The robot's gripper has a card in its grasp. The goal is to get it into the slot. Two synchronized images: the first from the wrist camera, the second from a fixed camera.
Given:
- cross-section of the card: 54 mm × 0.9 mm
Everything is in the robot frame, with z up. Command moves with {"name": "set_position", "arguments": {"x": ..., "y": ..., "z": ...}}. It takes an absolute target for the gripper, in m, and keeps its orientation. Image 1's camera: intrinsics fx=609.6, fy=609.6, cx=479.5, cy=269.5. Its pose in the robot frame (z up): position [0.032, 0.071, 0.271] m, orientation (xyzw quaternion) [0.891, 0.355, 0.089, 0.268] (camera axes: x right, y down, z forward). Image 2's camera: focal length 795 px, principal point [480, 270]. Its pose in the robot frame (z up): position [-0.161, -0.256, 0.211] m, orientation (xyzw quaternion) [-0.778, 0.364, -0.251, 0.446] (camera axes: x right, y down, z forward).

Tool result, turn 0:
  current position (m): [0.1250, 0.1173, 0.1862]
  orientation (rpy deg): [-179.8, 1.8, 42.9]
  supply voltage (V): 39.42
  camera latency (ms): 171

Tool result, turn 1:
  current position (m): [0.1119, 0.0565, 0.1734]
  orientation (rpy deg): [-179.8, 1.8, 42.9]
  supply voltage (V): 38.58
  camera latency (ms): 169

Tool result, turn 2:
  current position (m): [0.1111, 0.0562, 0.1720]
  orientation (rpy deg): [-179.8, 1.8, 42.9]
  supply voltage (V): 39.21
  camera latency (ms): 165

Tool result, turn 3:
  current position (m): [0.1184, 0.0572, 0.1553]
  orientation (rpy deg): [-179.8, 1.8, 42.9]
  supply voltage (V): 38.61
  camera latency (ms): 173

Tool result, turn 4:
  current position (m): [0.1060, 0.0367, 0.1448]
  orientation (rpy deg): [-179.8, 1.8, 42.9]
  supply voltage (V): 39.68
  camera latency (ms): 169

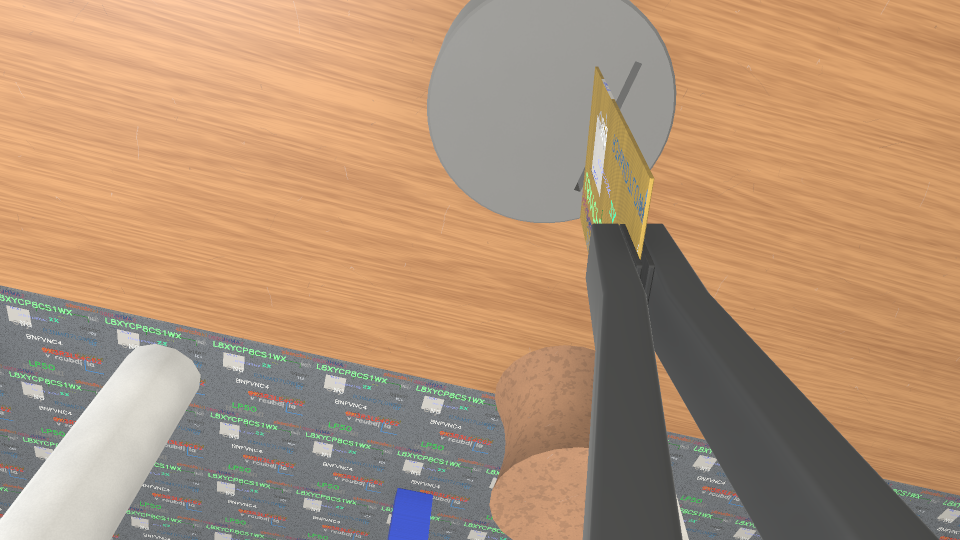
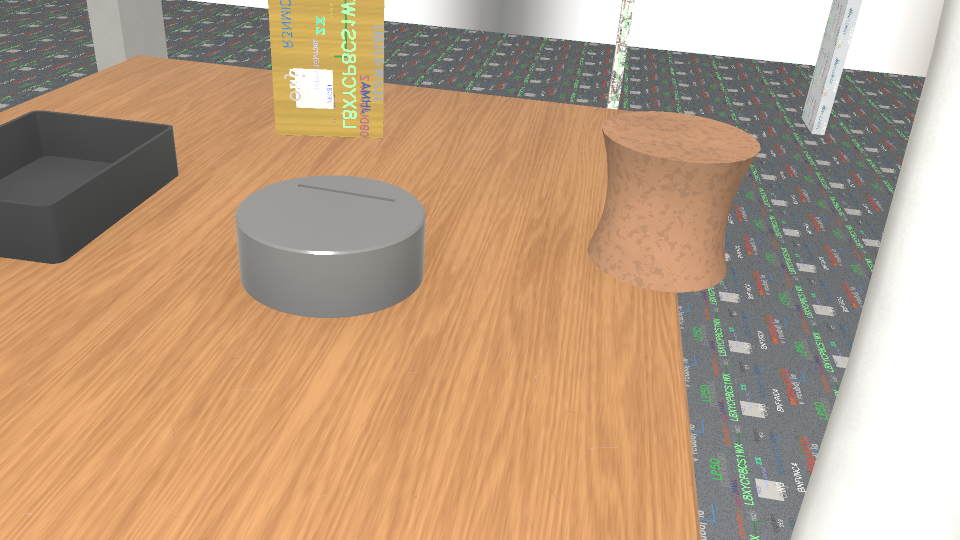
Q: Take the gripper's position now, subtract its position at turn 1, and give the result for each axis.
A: [-0.0059, -0.0198, -0.0286]
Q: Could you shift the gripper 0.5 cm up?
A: {"name": "set_position", "arguments": {"x": 0.1060, "y": 0.0367, "z": 0.1498}}
